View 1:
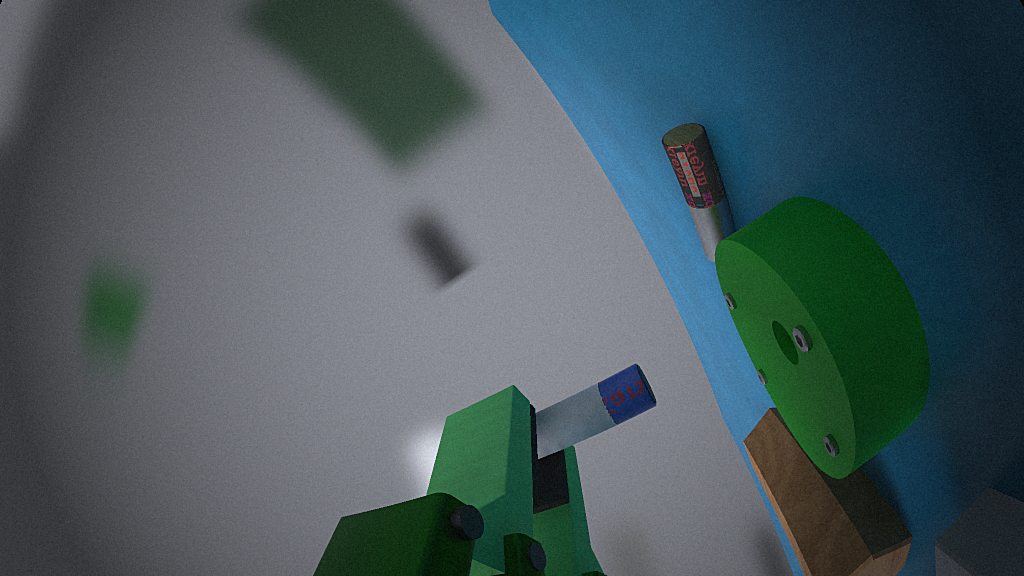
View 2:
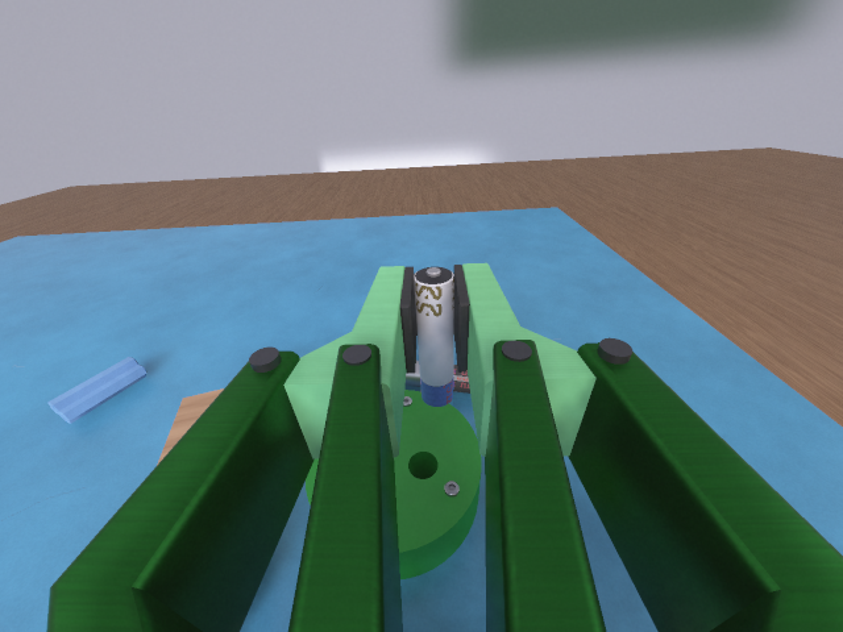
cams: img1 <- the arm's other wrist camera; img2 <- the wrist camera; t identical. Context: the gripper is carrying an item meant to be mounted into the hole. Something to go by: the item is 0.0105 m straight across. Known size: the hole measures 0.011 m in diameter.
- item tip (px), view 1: (647, 383)
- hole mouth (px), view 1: (785, 342)
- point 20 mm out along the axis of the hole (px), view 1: (709, 389)
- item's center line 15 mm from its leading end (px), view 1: (587, 413)
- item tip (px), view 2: (437, 395)
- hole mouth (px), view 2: (423, 464)
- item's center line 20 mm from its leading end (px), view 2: (435, 348)
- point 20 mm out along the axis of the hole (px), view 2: (420, 430)
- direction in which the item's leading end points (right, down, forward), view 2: [0.05, 0.83, 0.56]
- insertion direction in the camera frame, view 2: [0.05, 0.83, 0.56]
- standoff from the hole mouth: 31 mm
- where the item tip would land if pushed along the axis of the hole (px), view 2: (439, 452)
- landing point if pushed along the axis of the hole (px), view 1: (769, 311)
